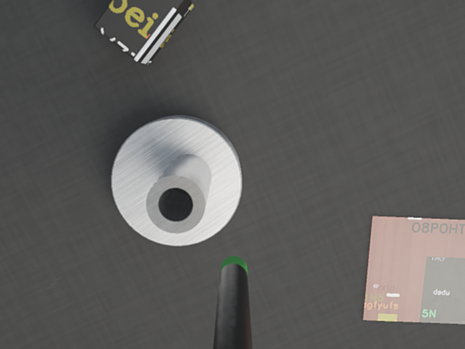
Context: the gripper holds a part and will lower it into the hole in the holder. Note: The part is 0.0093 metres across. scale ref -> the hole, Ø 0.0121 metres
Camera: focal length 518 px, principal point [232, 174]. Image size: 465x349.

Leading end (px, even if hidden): [233, 268]
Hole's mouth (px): [175, 204]
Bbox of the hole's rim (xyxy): [158, 187, 193, 221]
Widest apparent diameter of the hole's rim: 35 px
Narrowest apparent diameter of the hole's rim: 34 px
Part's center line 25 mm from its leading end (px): [233, 294]
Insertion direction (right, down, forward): [0.00, -0.17, 0.99]
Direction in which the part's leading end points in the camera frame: [0.01, -0.14, 0.99]
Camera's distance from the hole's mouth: 17.9 cm
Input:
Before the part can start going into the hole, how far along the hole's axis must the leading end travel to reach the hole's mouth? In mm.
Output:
Hard to tell from nearly end-on: about 0 to 6 mm. A side view would settle it.
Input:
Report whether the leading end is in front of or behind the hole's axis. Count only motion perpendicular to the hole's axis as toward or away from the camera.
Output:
Behind
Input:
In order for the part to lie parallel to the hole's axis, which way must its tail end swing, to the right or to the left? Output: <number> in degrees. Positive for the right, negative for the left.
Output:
0.7
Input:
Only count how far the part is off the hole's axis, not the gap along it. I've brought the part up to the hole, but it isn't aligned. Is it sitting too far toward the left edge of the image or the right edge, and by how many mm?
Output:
The right edge, 23.6 mm
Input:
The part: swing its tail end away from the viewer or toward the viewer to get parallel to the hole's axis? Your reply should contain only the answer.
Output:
Away
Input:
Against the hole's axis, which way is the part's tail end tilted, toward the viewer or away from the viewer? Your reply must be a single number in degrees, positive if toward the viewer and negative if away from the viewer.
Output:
2.0
